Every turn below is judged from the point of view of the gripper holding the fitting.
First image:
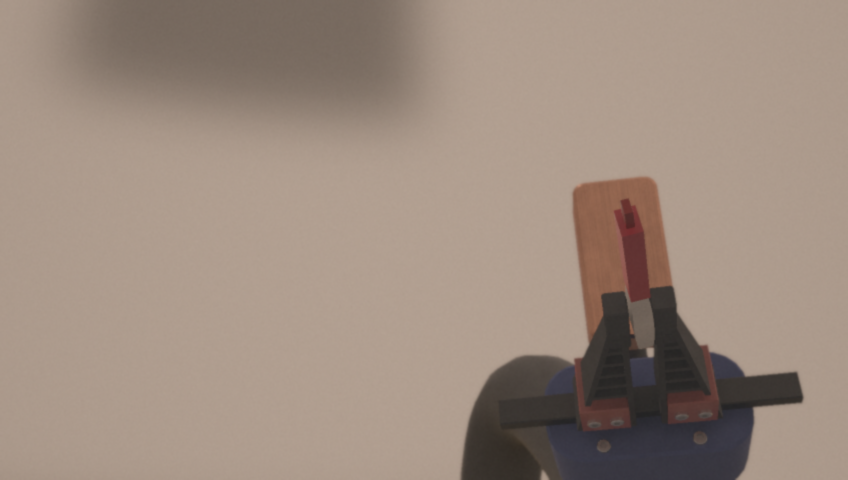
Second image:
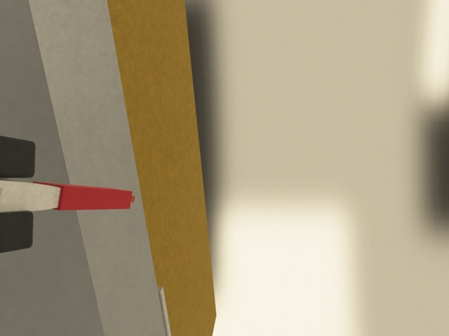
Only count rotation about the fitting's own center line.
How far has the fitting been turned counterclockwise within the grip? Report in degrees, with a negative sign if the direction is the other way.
-8
